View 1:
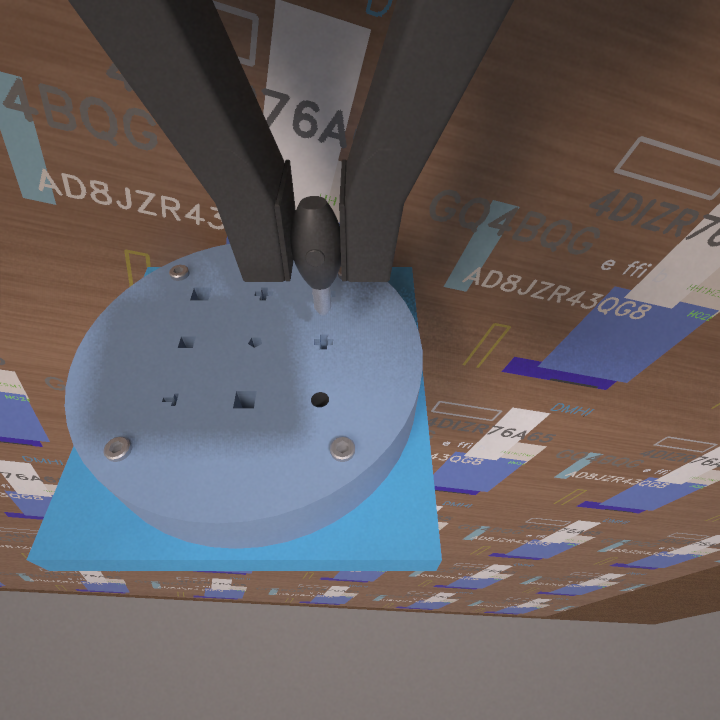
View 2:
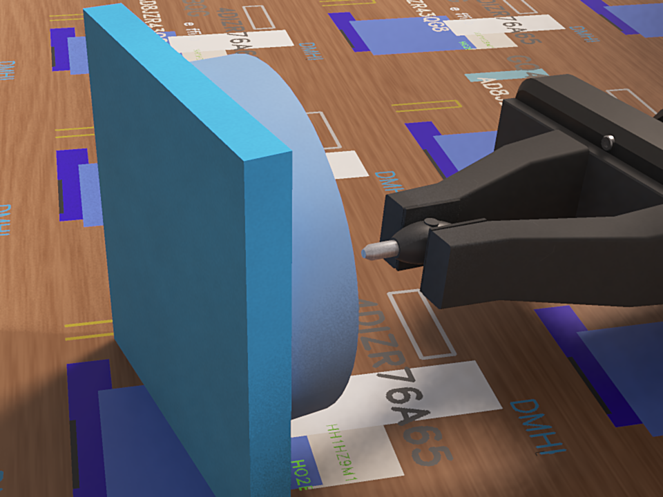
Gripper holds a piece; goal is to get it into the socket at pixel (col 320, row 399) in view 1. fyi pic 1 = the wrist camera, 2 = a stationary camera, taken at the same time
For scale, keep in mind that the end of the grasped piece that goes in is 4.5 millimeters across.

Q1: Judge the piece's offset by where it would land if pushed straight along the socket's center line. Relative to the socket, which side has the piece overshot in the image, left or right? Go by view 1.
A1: Right

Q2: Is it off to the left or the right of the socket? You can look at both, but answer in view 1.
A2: right

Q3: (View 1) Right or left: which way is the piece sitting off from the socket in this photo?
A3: right

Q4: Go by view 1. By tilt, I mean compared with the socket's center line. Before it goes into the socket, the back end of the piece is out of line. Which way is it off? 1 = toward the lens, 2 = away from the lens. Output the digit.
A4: 2

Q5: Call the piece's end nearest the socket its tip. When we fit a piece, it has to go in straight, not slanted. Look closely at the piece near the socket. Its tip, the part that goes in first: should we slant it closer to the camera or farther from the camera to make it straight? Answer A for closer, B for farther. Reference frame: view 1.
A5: B

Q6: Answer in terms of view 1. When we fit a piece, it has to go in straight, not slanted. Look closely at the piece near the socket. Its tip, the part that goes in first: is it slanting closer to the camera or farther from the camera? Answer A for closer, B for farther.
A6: A

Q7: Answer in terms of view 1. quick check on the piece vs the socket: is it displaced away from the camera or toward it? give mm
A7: away from the camera, 15.5 mm

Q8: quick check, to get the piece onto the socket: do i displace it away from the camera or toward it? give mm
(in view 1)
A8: toward the camera, 15.5 mm
